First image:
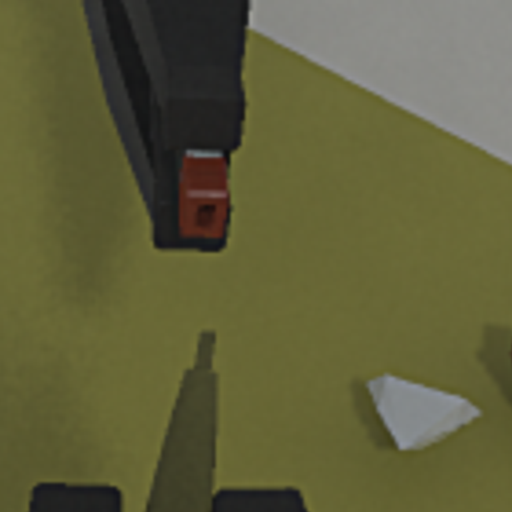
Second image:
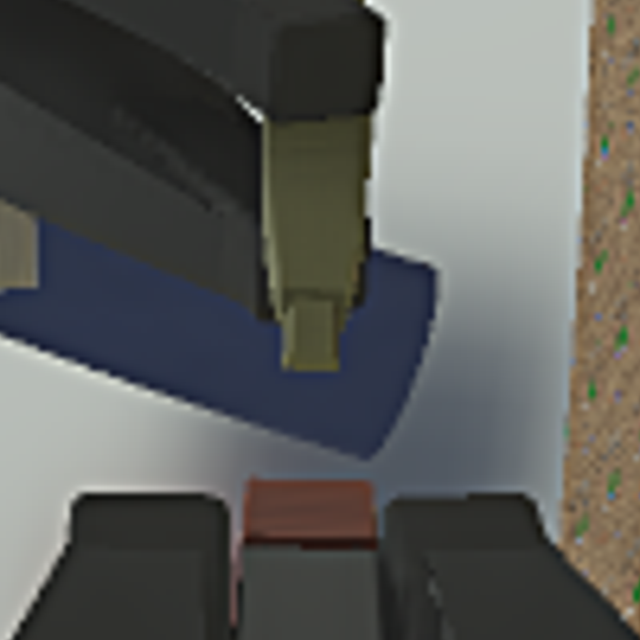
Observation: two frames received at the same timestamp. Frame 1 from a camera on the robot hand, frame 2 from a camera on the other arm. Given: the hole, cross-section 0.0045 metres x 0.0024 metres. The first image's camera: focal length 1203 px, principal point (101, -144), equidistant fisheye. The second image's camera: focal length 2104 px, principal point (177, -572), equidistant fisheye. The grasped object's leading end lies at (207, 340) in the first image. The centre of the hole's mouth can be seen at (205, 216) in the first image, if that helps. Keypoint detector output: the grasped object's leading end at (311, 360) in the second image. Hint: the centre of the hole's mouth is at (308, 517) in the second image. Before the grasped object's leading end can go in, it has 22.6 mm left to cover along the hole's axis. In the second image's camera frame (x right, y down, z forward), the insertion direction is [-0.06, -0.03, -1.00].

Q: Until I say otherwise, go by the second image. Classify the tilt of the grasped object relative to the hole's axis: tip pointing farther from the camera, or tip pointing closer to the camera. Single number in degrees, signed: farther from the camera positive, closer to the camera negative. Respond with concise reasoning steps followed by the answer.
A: Tip at (311, 360)
30 mm back along its center line: (316, 168)
If it were straight, that would be at (311, 220)
The difference has a component of 53.9 px closer to the camera
At about 10.96 px/mm, that's 53.9 / 10.96 = 4.9 mm
Its tail end leans asin(4.9 / 30) = 9° that way, so its tip points farther from the camera
Answer: 9

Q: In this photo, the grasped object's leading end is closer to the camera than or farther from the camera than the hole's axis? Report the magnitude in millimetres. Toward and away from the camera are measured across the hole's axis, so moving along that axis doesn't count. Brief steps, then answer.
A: The second image: tip at (311, 360), hole at (308, 517)
The first image: tip at (207, 340), hole at (205, 216)
Let g be the gap along the axis, d the offset away from the second image's camera, and s the offset to the right in the second image
s ≈ 0.1 mm
In the second image it looks 11.5 mm out along the axis: 0.47 g - 0.88 d = 11.5
In the first image it looks 14.8 mm out along the axis: 0.66 g + 0.16 d + 0.74 s = 14.8
Solving: g = 22.6 mm, d = -1.0 mm
Answer: 1.0 mm closer
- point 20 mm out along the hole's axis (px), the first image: (214, 324)
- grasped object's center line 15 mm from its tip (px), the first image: (191, 437)
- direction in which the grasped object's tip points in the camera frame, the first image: [0.18, -0.40, 0.90]
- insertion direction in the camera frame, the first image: [0.01, -0.40, 0.91]
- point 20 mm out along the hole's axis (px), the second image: (309, 387)
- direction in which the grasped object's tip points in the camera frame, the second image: [-0.07, 0.14, -0.99]
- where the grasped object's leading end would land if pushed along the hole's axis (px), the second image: (310, 503)
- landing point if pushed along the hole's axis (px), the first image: (197, 217)
